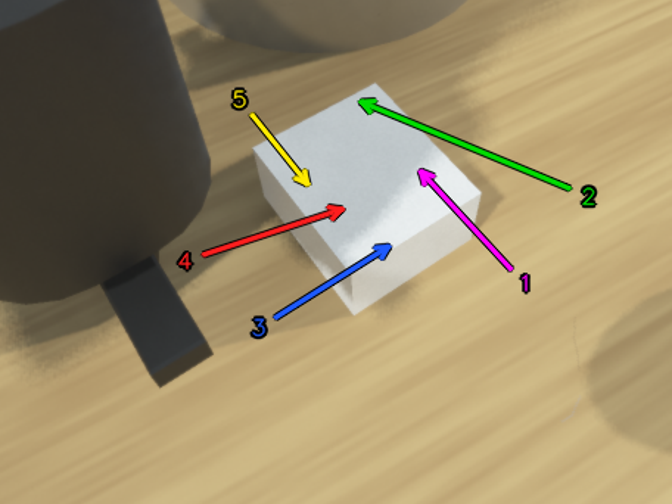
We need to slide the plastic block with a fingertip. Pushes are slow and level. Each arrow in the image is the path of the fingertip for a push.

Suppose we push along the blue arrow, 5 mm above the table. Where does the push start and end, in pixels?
From (275, 317) to (388, 246)

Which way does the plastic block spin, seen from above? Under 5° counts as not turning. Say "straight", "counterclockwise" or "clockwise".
counterclockwise
